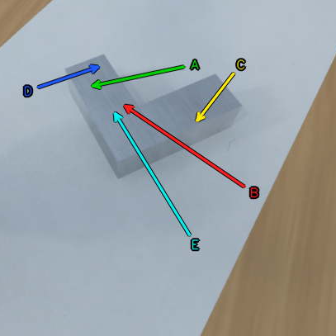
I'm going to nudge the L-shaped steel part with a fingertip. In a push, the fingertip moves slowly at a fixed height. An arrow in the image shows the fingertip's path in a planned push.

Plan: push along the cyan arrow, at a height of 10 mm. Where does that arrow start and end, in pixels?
From [189, 234] to [115, 113]

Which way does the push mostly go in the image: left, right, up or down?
up

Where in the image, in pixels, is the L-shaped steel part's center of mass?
[142, 115]

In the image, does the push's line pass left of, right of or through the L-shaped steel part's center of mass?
Left of it

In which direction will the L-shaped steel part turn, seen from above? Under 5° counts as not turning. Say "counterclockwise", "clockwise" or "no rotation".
clockwise
